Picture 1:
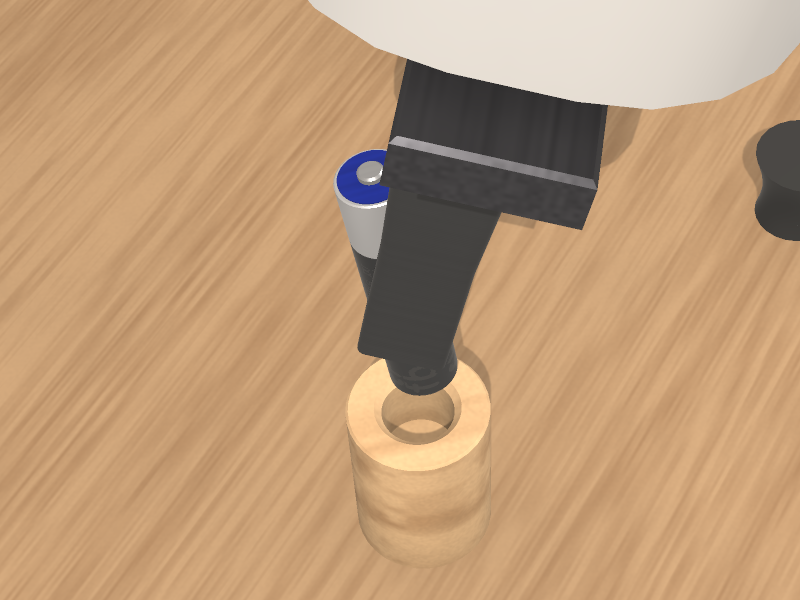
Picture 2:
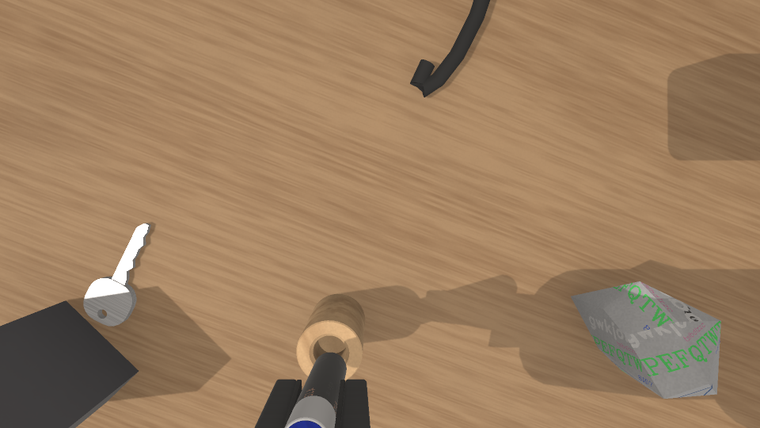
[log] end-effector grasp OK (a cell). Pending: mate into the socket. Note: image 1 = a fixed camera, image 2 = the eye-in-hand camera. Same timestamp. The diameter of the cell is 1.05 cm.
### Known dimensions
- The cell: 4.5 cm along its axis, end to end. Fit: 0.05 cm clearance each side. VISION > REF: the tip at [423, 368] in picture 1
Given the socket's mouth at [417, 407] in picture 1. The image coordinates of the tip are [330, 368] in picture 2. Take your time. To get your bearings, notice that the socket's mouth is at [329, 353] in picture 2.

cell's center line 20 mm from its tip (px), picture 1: [401, 287]
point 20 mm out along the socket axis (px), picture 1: [412, 332]
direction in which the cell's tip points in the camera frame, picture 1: [0.17, 0.61, 0.77]
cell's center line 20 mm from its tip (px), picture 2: [321, 395]
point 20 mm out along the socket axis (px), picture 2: [320, 383]
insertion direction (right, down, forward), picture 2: [0.00, -0.09, 1.00]
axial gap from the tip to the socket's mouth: 8.8 mm
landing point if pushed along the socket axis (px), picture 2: [333, 356]
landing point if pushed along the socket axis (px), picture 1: [425, 400]

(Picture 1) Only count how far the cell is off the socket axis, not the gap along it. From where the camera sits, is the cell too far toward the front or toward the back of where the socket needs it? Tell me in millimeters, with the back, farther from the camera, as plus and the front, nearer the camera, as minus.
+1.1 mm

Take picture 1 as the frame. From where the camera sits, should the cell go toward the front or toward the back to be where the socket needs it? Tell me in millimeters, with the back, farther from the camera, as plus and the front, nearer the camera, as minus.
-1.1 mm

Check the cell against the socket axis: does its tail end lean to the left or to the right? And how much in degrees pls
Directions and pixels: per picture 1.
left, 7 degrees

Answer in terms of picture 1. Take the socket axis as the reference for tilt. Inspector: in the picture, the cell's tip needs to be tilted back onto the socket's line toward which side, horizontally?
Left

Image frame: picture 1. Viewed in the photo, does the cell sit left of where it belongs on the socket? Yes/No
No

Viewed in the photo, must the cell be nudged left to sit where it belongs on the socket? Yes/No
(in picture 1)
Yes

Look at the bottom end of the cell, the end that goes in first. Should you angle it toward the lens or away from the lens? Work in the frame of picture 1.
away

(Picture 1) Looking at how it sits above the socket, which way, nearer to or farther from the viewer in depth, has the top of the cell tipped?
Away from the viewer

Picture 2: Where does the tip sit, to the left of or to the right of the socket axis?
right

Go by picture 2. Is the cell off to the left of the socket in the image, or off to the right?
It's off to the right.

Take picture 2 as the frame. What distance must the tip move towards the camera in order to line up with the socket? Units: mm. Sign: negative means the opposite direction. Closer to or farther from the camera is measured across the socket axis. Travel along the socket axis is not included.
0.7

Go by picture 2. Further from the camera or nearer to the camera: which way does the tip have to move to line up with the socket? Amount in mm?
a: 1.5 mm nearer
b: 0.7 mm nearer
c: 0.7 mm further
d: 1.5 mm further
b
